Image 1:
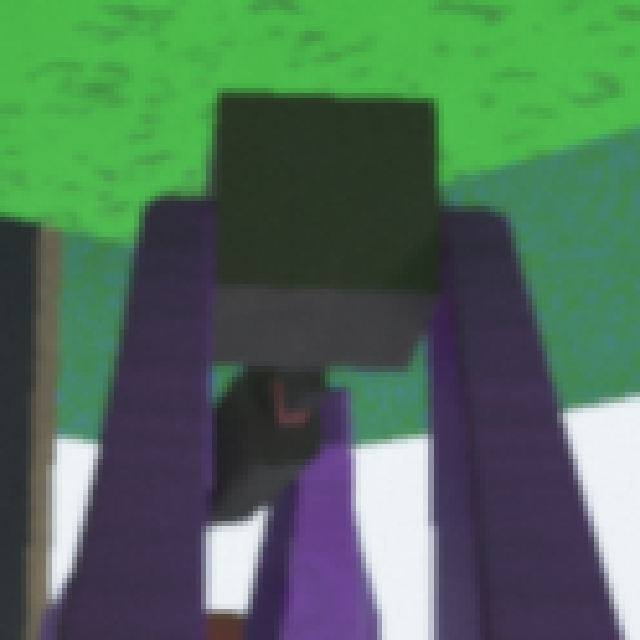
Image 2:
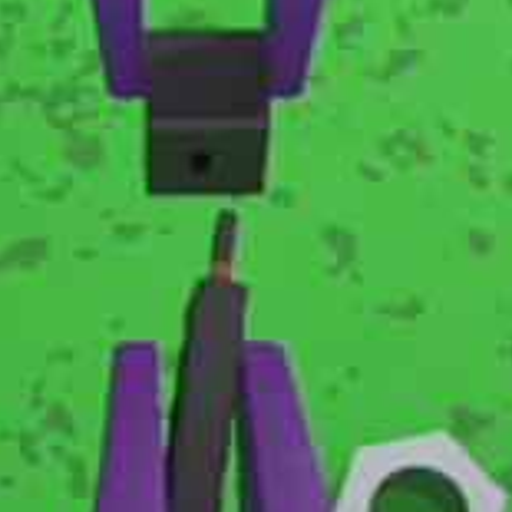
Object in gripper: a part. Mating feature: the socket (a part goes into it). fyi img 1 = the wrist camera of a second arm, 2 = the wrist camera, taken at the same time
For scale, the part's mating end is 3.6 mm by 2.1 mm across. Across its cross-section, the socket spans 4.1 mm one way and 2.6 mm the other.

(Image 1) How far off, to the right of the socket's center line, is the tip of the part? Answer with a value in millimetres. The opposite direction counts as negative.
3.3
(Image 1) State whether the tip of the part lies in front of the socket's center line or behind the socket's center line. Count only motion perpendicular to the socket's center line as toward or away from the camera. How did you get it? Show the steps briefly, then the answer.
Image 1: tip at (314, 371), socket at (295, 282)
Image 2: tip at (226, 217), socket at (201, 163)
Let g be the gap along the axis, d the offset away from image 1's camera, and s the offset to the right in image 1
s ≈ 3.3 mm
In image 1 it looks 6.4 mm out along the axis: 0.39 g - 0.92 d + 0.03 s = 6.4
In image 2 it looks 6.3 mm out along the axis: 0.77 g + 0.62 d - 0.14 s = 6.3
Solving: g = 10.7 mm, d = -2.3 mm
=> In front
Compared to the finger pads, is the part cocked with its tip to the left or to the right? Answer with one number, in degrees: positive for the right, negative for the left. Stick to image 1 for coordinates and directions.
9
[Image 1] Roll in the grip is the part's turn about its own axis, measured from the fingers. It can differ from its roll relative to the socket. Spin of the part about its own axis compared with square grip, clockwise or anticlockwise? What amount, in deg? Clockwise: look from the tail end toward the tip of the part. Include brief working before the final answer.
Across its tip, its midline runs from (311, 349) to (317, 393)
Square in the fingers, that would run from (313, 349) to (315, 393)
So it's rolled about 5° clockwise
=> Clockwise, 5°
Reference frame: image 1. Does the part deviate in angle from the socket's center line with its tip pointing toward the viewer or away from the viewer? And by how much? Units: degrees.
Toward, 2°
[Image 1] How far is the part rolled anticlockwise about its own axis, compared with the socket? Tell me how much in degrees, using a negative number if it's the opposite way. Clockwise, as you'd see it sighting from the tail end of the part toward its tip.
-10
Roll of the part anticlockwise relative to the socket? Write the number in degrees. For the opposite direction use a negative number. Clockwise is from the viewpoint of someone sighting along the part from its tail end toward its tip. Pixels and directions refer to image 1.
-10
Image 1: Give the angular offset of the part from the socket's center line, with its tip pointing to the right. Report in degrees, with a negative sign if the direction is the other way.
8
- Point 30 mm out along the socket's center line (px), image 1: (260, 412)
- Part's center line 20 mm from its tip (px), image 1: (260, 432)
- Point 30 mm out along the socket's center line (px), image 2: (204, 380)
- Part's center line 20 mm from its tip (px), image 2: (206, 375)
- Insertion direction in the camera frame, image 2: [0.07, -0.72, 0.69]
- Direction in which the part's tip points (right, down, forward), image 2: [0.19, -0.76, 0.62]
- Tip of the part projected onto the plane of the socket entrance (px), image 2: (223, 146)
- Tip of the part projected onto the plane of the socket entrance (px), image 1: (330, 322)
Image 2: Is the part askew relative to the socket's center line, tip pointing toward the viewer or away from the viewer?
Toward
